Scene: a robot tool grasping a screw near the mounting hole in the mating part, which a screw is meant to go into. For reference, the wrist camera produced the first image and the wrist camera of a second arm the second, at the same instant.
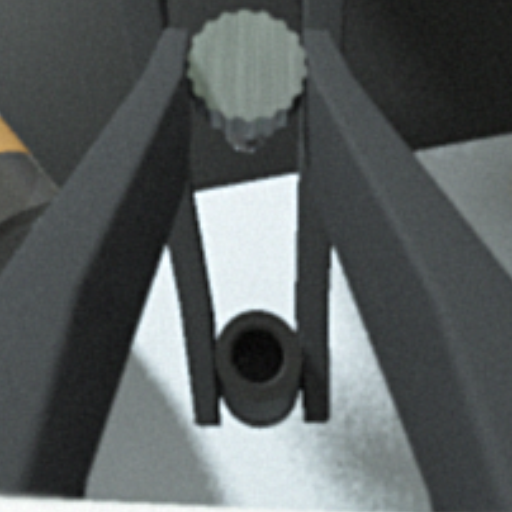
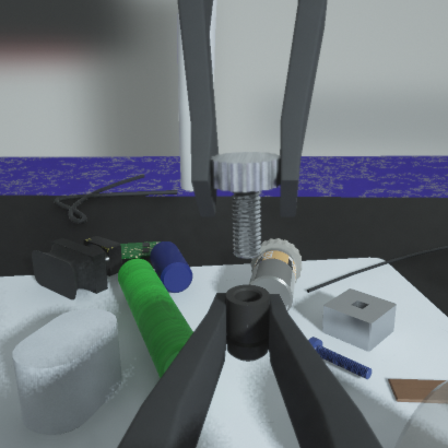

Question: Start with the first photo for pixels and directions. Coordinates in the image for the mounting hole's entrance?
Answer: (258, 354)
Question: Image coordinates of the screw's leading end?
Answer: (245, 130)
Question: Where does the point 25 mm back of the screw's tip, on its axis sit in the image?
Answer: (246, 70)
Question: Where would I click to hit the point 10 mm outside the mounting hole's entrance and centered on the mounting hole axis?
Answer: (257, 339)
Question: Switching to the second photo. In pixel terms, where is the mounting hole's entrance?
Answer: (247, 294)
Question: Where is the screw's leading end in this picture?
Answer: (247, 253)
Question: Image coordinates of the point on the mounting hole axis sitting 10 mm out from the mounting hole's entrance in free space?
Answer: (247, 269)
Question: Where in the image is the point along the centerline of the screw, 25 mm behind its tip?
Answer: (245, 167)
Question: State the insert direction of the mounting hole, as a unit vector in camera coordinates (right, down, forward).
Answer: [0.02, 0.95, 0.30]
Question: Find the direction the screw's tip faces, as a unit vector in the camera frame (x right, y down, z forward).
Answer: [0.03, 0.96, 0.26]
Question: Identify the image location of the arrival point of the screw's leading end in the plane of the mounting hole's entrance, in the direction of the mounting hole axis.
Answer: (247, 342)
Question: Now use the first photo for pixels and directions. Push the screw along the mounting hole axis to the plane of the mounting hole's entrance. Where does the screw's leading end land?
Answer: (248, 192)
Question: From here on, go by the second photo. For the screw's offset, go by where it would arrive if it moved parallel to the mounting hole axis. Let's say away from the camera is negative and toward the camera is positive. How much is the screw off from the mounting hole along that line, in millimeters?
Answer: +30.4 mm
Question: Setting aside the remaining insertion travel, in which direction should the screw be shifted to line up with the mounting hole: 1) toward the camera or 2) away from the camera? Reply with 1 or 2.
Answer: 2
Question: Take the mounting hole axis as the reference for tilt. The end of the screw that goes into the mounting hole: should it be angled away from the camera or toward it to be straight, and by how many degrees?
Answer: Away from the camera, 2°
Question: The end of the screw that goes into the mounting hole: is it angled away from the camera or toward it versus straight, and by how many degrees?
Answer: Toward the camera, 2°
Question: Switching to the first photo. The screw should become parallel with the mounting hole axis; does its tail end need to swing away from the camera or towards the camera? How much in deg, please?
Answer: Away, 2 degrees
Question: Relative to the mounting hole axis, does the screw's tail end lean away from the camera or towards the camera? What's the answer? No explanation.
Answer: Towards
